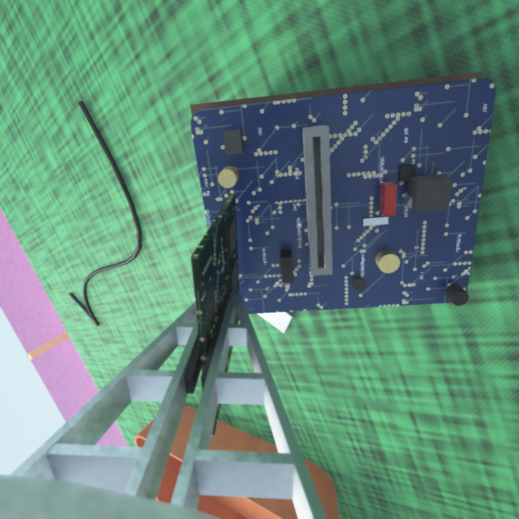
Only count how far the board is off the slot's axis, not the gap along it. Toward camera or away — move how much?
18 mm toward the camera.

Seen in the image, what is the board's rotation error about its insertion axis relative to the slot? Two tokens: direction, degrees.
clockwise 5

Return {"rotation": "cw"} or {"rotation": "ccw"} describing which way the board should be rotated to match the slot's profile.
{"rotation": "ccw"}

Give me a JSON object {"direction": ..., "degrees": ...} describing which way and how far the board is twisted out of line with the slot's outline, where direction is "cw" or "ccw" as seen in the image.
{"direction": "cw", "degrees": 5}

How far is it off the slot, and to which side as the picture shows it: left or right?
29 mm to the left

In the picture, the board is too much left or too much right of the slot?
Too much left

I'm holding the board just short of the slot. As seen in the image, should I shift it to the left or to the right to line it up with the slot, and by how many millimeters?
To the right, 29 mm
